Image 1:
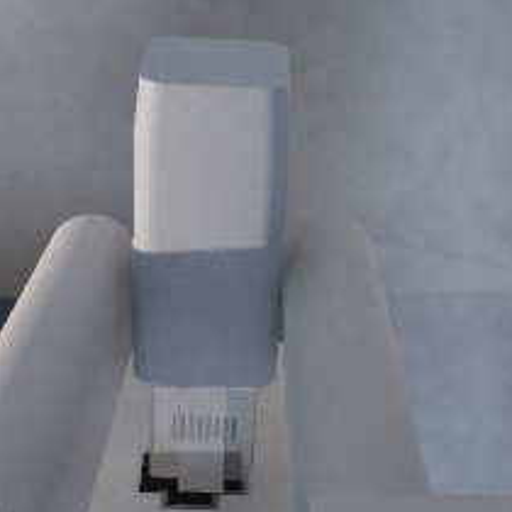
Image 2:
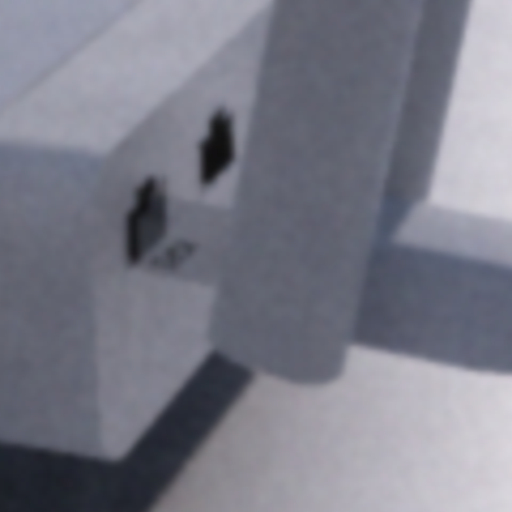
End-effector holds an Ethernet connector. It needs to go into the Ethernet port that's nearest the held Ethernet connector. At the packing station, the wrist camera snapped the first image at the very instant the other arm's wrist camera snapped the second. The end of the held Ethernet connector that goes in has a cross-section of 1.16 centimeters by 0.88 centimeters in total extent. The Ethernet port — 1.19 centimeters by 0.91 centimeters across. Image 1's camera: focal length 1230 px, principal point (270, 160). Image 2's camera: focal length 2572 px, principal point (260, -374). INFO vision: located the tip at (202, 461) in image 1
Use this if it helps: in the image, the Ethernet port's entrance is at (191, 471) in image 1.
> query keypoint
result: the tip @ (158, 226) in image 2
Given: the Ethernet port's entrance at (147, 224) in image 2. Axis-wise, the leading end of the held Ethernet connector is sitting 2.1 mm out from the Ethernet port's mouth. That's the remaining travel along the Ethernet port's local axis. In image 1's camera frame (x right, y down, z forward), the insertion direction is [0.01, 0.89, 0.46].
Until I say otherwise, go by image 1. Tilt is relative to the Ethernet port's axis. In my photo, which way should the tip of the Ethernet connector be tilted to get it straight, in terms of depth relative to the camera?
Away from the camera

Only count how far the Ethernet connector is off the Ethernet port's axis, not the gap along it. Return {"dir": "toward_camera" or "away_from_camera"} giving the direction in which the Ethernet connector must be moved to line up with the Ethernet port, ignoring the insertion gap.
{"dir": "away_from_camera"}

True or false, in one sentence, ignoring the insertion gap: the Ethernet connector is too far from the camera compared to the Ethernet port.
False, it is not too far from the camera.

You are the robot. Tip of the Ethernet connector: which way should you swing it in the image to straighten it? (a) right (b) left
a

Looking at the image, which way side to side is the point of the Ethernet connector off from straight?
Left
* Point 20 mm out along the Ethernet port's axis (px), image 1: (184, 330)
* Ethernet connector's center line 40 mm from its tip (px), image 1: (213, 147)
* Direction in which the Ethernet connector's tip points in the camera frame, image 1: [-0.05, 0.90, 0.43]
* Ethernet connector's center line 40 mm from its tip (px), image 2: (467, 289)
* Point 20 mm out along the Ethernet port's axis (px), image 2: (300, 245)
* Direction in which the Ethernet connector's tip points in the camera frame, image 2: [-0.91, -0.09, 0.40]
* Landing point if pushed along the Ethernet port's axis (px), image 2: (142, 224)
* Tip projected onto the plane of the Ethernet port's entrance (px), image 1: (203, 475)
